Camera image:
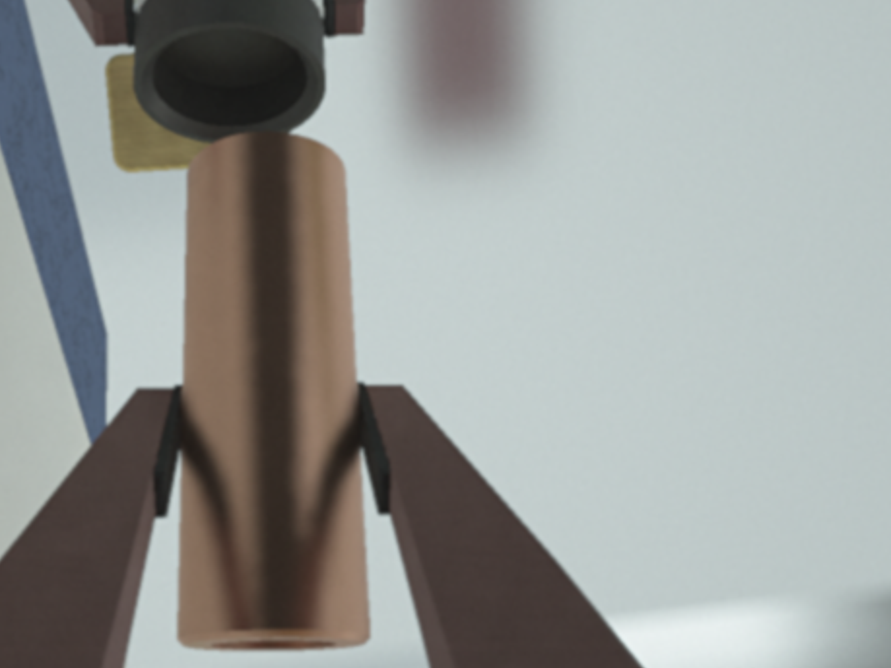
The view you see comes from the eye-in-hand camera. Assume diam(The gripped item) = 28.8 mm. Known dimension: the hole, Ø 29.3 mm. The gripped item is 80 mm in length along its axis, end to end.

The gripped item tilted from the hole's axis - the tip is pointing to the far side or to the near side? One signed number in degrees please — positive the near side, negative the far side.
0.0
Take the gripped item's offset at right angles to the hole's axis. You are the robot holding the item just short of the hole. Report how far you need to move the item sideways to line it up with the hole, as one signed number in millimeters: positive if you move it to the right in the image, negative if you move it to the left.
-7 mm
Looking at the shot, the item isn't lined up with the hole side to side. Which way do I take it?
Left
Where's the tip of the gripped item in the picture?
x=266, y=178
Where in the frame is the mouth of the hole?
x=229, y=89
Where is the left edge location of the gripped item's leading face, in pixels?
x=186, y=178
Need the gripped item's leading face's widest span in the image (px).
159 px
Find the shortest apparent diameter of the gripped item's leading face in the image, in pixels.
86 px
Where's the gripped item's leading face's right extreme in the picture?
x=345, y=177
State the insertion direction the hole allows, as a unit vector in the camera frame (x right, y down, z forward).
[-0.01, -0.93, 0.38]
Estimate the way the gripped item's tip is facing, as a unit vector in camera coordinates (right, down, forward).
[-0.01, -0.93, 0.38]
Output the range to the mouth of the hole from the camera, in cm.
18.1 cm
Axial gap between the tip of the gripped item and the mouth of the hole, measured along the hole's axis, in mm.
19 mm
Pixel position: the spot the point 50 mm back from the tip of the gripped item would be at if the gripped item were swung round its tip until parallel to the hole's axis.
x=270, y=446
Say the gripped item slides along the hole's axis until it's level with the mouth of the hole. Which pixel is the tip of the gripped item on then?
x=264, y=90
